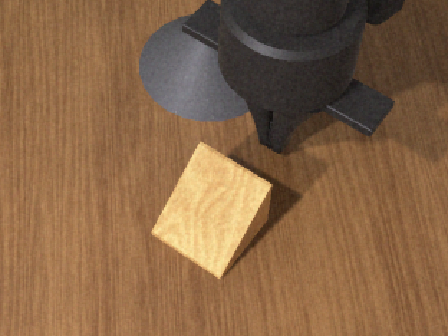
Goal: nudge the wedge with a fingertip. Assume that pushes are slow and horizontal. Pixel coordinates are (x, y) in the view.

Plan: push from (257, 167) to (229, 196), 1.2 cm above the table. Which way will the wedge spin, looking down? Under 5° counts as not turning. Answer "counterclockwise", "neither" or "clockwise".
neither
